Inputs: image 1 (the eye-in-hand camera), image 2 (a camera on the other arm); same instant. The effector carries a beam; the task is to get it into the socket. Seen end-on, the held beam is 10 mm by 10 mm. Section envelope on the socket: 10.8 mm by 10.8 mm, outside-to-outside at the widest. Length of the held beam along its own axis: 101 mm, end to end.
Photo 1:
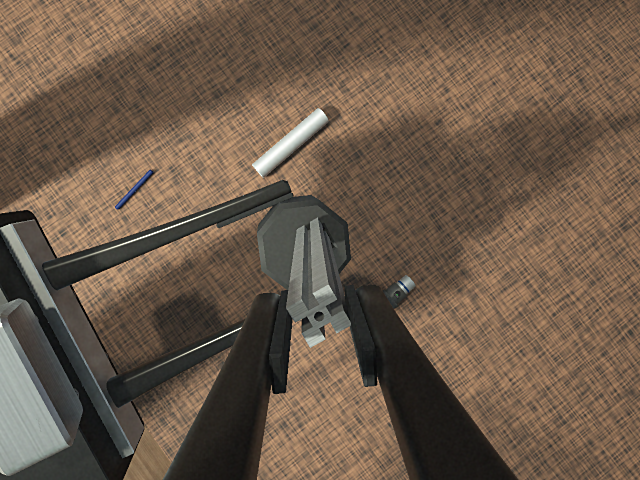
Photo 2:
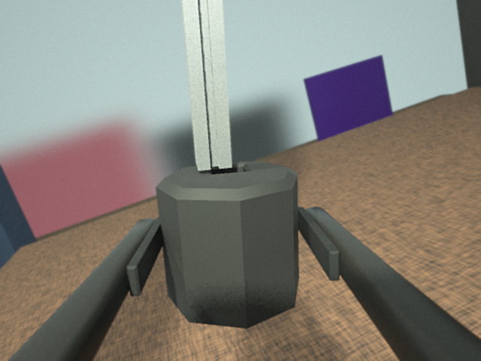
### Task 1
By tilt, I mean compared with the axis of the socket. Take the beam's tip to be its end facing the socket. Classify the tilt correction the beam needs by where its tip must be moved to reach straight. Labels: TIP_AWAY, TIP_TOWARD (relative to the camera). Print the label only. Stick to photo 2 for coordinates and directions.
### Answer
TIP_TOWARD
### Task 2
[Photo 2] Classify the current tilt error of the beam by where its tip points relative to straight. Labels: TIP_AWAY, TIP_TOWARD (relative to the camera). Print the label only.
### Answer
TIP_AWAY
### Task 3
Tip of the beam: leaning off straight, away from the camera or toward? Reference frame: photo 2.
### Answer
Away
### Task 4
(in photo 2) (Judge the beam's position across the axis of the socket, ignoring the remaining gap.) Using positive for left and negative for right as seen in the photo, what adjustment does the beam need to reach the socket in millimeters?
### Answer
-4.6 mm
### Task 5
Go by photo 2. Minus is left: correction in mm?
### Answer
4.6 mm
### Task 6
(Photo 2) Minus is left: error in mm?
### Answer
-4.6 mm
